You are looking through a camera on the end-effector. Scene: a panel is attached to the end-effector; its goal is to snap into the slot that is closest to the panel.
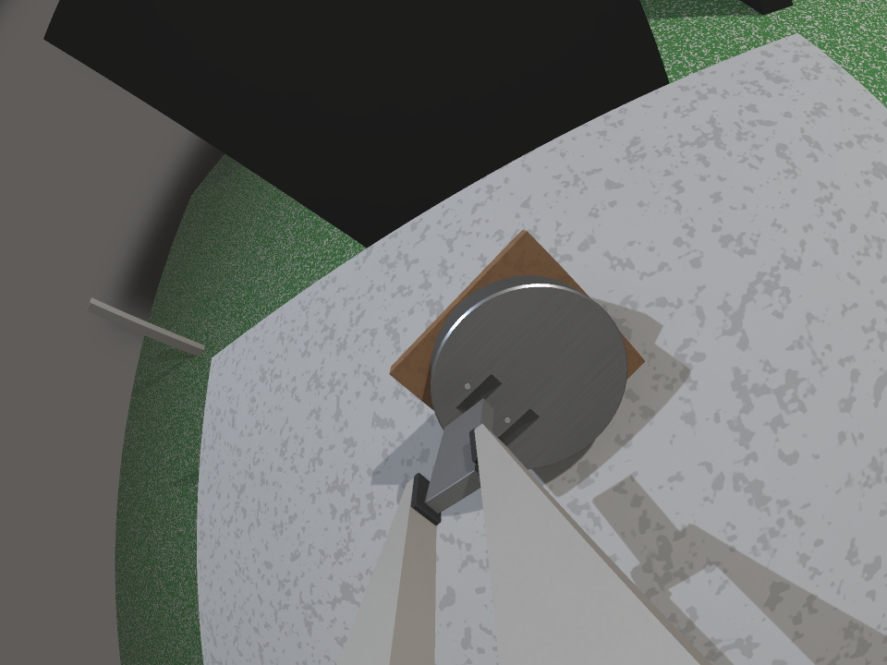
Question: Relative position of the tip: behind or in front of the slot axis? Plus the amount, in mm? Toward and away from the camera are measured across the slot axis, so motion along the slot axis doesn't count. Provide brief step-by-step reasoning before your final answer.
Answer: Tip at [468, 418], slot at [478, 395]
Gap along the axis ≈ 10.4 mm
Pushed straight in, it lands at [466, 404]
Its miss has a component of 5.7 px away from the viewer
Scale that way ≈ 2.5 px/mm
Offset = 5.7 / 2.5 = 2.3 mm
Answer: 2.3 mm behind
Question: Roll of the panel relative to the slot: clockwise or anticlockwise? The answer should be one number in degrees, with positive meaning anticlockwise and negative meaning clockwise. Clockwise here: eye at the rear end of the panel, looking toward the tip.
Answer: -3
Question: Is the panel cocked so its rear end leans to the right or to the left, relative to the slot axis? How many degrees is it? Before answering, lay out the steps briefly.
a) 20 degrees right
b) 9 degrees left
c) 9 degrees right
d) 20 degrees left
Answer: Tip at [468, 418]
30 mm back along its center line: [459, 472]
If it were straight, that would be at [476, 471]
The difference has a component of 17.4 px to the left
At about 3.71 px/mm, that's 17.4 / 3.71 = 4.7 mm
Its rear end leans asin(4.7 / 30) = 9° that way, so its tip points to the right
Answer: b
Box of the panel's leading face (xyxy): [444, 397, 493, 437]
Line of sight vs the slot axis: 27 degrees
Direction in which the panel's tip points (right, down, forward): [0.14, -0.31, 0.94]
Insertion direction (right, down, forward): [-0.02, -0.30, 0.95]
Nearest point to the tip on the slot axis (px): [481, 409]
